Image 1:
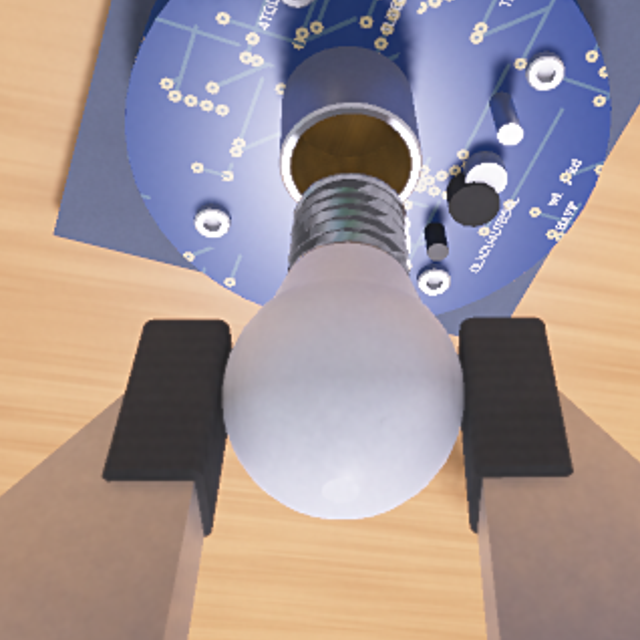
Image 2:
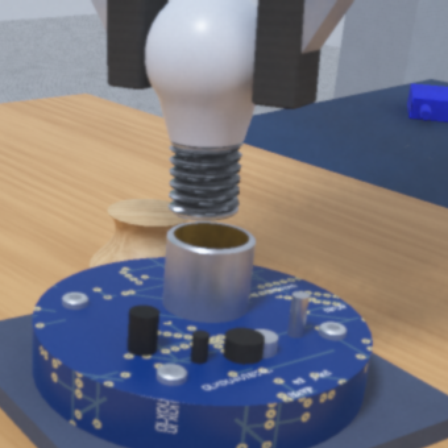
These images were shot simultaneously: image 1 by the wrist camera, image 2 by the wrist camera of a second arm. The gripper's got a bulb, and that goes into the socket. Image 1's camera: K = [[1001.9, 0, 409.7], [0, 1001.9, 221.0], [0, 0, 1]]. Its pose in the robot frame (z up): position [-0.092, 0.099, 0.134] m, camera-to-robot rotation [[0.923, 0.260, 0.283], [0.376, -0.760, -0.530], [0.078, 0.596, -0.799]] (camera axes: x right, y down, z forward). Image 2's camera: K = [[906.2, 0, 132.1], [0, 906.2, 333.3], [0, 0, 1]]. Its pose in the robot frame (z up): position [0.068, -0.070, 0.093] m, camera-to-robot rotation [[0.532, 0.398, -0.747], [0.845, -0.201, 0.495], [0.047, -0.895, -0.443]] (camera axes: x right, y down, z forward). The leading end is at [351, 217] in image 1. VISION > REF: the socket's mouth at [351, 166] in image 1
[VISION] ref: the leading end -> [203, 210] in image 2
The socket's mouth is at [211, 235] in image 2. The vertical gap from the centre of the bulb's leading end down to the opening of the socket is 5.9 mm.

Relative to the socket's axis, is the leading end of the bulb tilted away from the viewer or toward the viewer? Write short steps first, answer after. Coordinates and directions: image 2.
If it were straight, the bulb would be seen about 72° from end-on
It's seen about 73° from end-on
Its back end leans 73 - 72 = 1° away from the viewer, so its leading end points toward the viewer
So: toward
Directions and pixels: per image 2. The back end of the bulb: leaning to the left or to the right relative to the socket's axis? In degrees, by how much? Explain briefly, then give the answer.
Leading end at [203, 210]
30 mm back along its center line: [209, 49]
If it were straight, that would be at [217, 50]
The difference has a component of 7.5 px to the left
At about 5.59 px/mm, that's 7.5 / 5.59 = 1.3 mm
Its back end leans asin(1.3 / 30) = 2° that way, so its leading end points to the right
So: 2° left
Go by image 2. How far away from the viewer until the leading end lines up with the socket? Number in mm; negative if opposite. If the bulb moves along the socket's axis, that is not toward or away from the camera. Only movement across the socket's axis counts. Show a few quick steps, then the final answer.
Image 2: leading end at [203, 210], socket at [211, 235]
Image 1: leading end at [351, 217], socket at [351, 166]
Let g be the gap along the axis, d the offset away from image 2's camera, and s the offset to the right in image 2
s ≈ -2.0 mm
In image 2 it looks 4.6 mm out along the axis: 0.94 g + 0.34 d = 4.6
In image 1 it looks 6.1 mm out along the axis: 0.55 g - 0.73 d - 0.41 s = 6.1
Solving: g = 5.9 mm, d = -2.8 mm
So: 2.8
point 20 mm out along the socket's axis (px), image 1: [356, 270]
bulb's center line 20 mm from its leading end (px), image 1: [346, 331]
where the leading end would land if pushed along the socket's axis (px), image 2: [201, 239]
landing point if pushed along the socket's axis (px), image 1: [349, 189]
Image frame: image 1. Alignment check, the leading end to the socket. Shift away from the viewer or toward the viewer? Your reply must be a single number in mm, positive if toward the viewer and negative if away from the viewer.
3.4
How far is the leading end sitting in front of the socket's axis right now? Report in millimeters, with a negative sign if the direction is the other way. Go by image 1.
-3.4
